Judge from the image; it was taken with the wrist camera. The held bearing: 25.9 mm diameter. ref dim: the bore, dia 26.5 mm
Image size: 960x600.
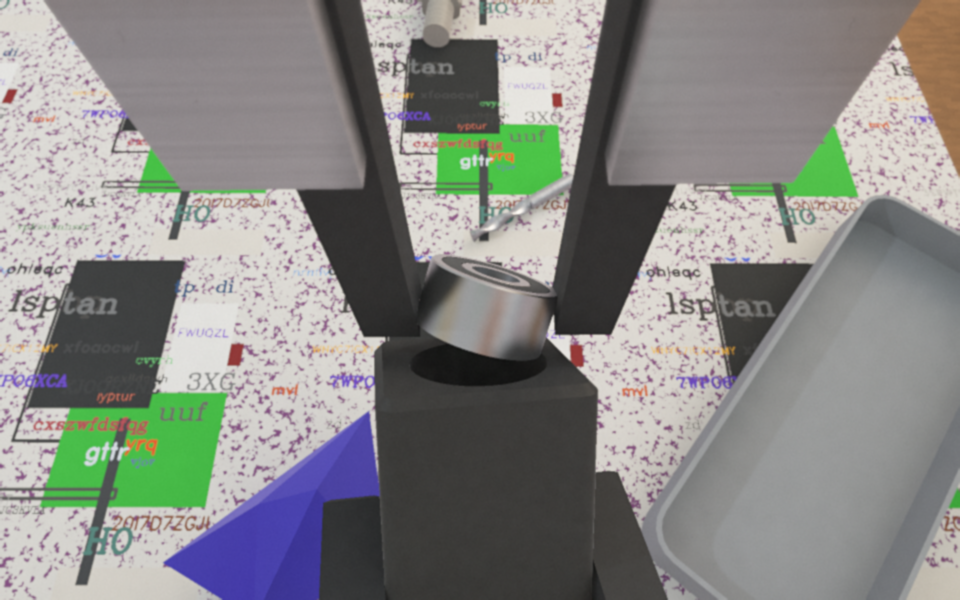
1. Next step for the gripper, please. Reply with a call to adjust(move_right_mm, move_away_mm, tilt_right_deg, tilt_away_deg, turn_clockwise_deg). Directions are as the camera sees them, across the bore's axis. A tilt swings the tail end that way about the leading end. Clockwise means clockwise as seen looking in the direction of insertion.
adjust(0.0, -5.2, -17, -1, 0)
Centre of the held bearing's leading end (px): (478, 333)
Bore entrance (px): (478, 361)
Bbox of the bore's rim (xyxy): [409, 341, 547, 386]
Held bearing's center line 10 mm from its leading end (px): (492, 286)
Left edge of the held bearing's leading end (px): (415, 316)
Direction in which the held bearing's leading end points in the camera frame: [-0.28, 0.94, 0.20]
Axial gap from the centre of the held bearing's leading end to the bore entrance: 4.0 mm
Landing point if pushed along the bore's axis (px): (478, 352)
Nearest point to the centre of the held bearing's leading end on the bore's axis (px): (478, 341)
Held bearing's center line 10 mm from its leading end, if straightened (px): (477, 284)
